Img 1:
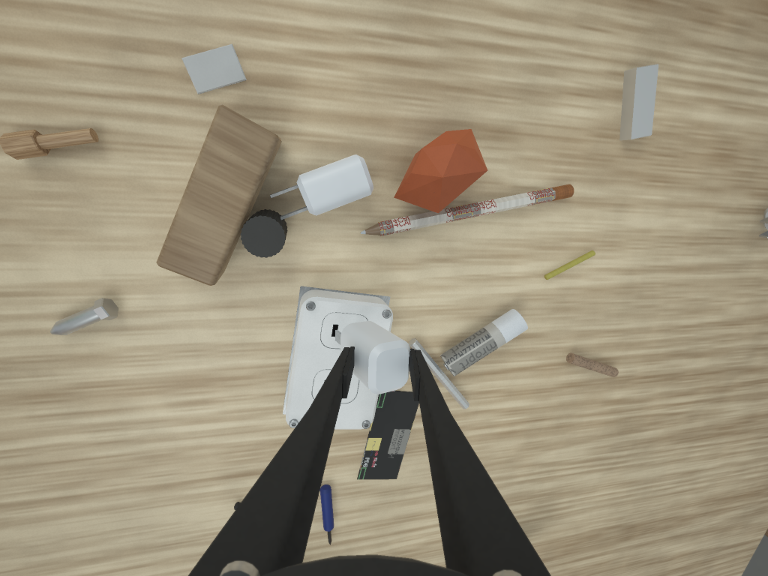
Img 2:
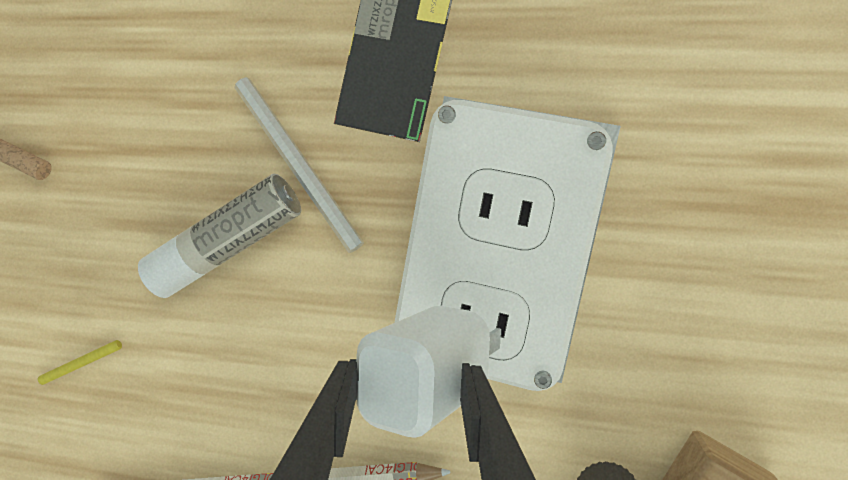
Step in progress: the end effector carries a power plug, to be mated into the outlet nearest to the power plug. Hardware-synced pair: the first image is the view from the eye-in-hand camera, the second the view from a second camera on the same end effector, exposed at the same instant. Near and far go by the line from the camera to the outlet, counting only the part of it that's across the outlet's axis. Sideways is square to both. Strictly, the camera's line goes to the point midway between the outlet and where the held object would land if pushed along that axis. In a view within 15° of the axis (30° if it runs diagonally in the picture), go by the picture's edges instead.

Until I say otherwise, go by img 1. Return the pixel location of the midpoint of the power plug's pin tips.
(346, 333)
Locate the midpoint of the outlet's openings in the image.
(345, 331)
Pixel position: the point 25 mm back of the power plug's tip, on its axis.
(364, 347)
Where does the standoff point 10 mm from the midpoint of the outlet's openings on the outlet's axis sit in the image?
(347, 337)
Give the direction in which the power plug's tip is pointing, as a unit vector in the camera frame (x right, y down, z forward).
[-0.49, -0.18, 0.85]
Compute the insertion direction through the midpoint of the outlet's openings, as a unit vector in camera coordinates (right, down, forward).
[-0.24, -0.22, 0.95]
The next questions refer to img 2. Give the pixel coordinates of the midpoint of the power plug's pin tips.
(480, 334)
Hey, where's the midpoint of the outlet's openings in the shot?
(482, 320)
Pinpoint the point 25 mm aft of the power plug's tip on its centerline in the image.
(443, 355)
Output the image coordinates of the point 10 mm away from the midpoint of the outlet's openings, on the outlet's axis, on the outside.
(477, 328)
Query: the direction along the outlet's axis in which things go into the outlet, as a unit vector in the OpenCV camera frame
[0.25, -0.12, 0.96]
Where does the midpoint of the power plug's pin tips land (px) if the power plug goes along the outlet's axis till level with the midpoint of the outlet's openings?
(484, 327)
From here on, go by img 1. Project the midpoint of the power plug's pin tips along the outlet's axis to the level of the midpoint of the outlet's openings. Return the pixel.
(344, 328)
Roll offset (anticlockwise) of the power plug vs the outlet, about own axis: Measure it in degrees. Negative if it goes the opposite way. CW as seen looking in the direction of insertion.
8.0
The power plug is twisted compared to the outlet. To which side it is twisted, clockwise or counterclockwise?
Counterclockwise
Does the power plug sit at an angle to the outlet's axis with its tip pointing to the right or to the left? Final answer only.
Left
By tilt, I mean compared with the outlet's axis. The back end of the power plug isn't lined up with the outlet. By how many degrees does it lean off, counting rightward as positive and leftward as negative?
+15.1°
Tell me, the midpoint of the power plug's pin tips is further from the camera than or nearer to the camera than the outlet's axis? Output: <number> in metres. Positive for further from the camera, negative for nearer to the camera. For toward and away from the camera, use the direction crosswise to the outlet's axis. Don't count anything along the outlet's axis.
-0.002
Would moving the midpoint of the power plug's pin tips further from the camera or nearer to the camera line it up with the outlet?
Further
